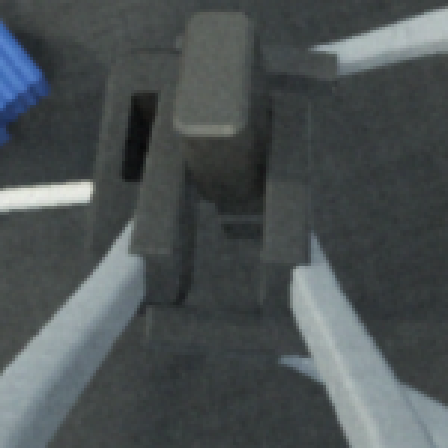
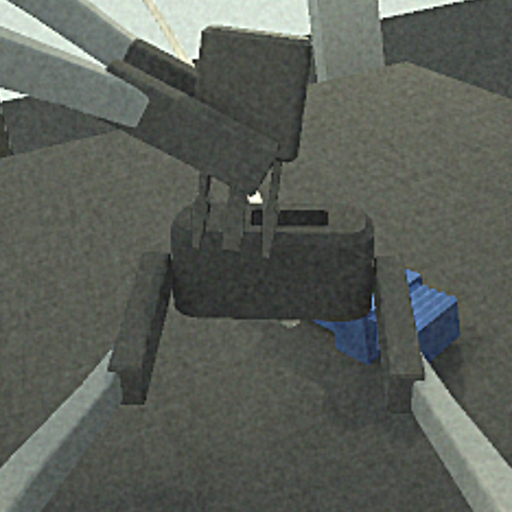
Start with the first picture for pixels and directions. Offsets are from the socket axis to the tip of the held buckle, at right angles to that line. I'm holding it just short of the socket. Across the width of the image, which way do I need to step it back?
To the left.

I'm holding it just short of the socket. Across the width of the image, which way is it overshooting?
To the right.

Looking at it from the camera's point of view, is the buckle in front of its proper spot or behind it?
front

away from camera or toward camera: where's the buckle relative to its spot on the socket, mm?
toward camera, 15 mm

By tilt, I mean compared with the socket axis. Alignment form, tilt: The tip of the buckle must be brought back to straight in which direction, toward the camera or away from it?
The tip must be brought back 8.9° away from the camera.

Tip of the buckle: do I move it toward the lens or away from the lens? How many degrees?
Away from the lens, 8.9°

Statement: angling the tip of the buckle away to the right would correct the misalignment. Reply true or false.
false

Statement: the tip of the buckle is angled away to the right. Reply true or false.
true

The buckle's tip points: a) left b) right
b
